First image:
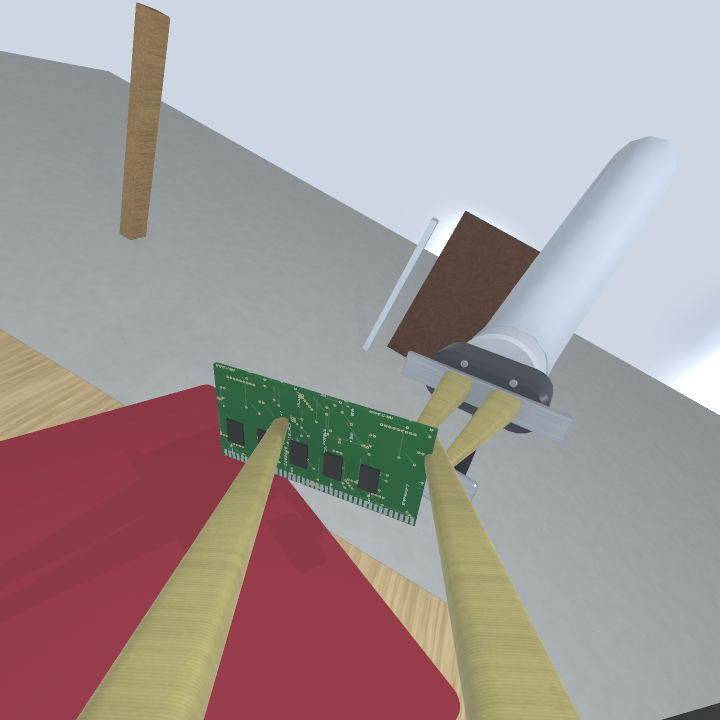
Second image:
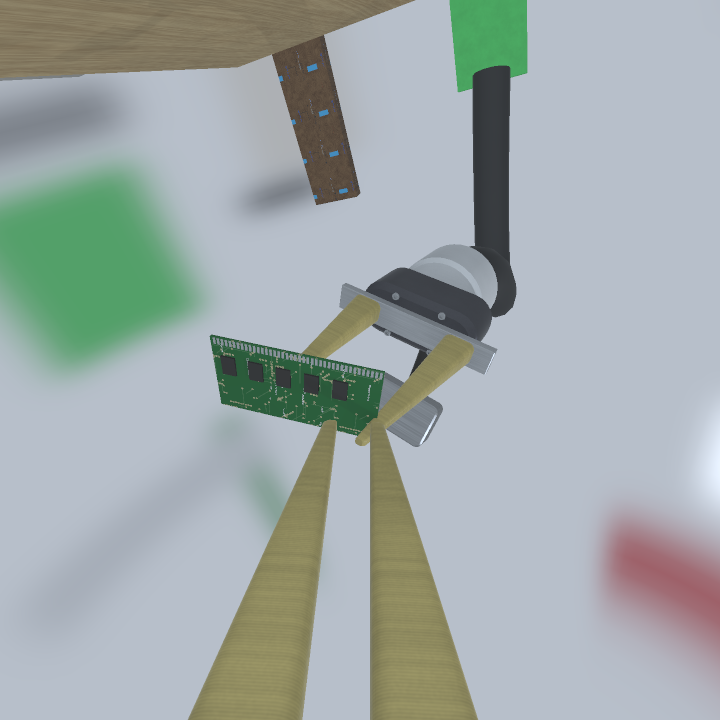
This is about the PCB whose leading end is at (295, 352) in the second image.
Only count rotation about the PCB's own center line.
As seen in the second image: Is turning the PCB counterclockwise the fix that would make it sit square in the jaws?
No
